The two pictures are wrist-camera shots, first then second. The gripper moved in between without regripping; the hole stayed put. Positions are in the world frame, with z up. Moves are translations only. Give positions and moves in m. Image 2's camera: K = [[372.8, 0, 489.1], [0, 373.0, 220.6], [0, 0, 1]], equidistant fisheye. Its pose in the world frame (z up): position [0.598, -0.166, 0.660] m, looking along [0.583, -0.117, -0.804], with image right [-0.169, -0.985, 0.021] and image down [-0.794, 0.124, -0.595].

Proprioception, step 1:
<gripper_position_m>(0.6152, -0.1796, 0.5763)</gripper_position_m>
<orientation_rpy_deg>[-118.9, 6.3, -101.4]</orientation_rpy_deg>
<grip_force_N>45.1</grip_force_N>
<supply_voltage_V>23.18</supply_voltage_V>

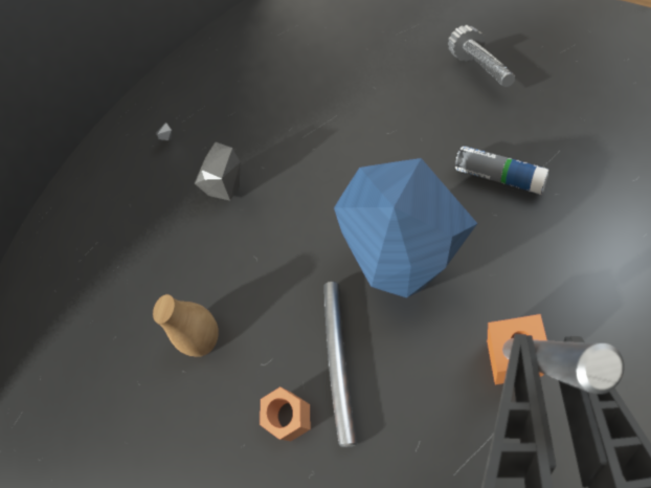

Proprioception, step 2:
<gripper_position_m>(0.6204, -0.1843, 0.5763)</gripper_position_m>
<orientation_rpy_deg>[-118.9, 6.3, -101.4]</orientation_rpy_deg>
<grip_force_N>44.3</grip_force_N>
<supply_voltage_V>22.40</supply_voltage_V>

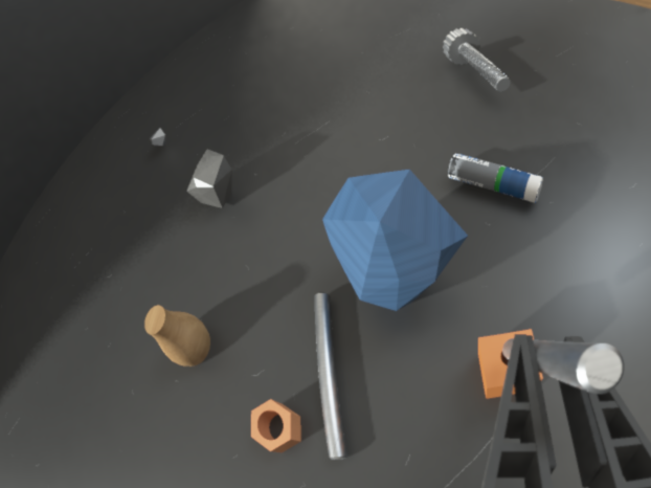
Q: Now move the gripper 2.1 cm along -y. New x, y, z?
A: (0.6204, -0.2053, 0.5763)
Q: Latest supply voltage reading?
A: 22.40 V
